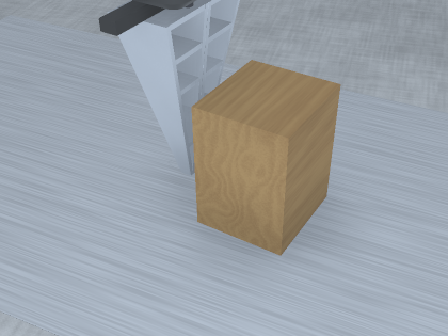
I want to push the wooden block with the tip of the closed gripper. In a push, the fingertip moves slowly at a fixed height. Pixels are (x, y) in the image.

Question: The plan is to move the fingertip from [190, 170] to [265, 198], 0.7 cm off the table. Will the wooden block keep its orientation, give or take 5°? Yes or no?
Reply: Yes
